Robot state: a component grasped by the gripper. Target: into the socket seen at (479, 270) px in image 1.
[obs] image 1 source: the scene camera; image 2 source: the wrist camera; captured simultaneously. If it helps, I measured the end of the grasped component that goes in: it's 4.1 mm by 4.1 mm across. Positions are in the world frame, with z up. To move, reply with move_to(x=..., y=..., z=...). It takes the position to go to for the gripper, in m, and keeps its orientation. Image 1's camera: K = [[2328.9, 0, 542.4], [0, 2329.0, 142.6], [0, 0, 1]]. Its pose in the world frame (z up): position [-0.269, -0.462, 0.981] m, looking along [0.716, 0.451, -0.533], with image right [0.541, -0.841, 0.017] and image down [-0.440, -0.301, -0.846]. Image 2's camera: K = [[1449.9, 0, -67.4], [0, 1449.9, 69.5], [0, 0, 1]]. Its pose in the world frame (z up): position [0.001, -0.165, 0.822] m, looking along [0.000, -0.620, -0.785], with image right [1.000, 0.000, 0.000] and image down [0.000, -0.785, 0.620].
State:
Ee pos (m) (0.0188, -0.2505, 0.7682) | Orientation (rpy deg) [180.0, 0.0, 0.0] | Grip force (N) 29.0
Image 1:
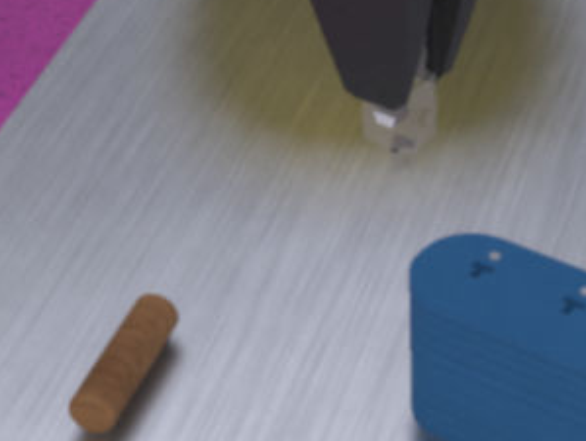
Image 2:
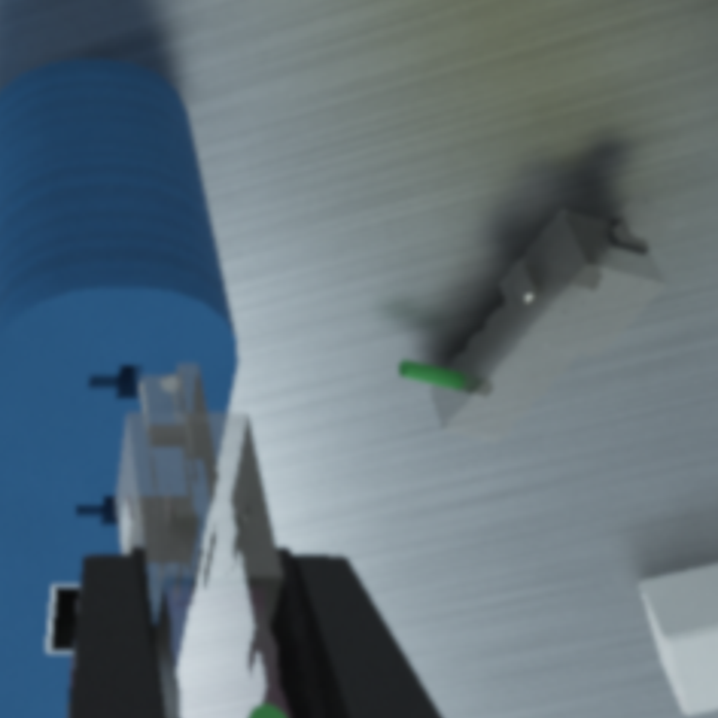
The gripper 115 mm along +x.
move_to(x=0.1338, y=-0.2505, z=0.7682)

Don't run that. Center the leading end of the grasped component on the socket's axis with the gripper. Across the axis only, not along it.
move_to(x=0.0177, y=-0.2686, z=0.7682)
